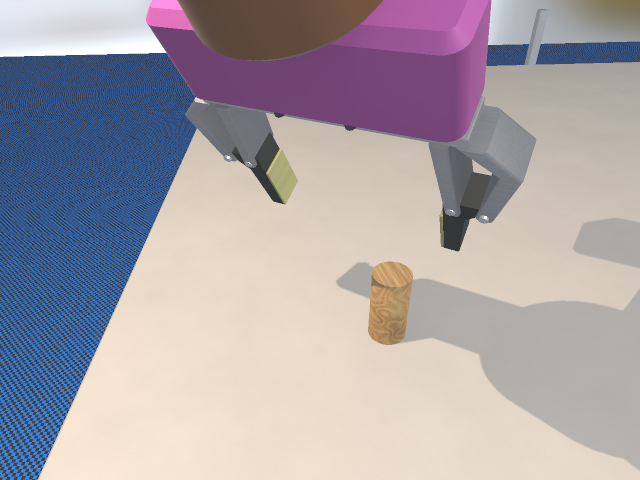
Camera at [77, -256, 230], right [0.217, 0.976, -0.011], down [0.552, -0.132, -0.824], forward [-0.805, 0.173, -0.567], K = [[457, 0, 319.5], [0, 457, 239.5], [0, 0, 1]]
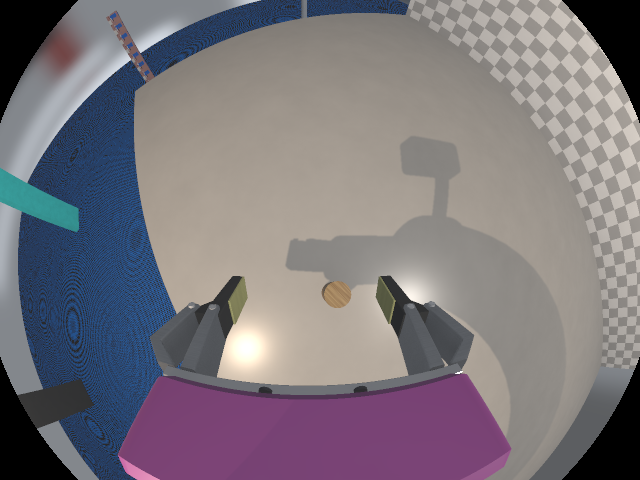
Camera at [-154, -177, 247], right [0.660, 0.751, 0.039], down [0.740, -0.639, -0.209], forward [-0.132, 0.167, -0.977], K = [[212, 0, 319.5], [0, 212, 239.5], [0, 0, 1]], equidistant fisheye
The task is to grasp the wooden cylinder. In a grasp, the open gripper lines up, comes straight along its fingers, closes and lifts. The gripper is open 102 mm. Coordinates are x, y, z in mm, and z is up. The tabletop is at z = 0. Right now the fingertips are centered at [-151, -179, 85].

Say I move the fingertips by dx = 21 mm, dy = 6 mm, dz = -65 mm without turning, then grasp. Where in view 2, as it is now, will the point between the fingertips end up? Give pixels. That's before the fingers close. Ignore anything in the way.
[328, 299]

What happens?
It's held firmly, and lifts cleanly.

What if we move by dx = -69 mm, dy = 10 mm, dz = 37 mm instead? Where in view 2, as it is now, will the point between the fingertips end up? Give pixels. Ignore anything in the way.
[253, 196]

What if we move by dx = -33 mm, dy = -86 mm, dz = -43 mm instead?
[225, 316]

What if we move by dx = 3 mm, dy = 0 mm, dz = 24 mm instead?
[315, 293]

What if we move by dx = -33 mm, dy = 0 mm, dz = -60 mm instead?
[290, 263]

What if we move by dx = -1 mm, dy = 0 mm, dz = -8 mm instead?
[311, 287]

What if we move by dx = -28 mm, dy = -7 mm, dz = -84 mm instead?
[291, 272]

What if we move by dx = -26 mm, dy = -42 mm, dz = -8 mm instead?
[251, 297]

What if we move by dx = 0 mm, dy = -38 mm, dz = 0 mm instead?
[274, 320]
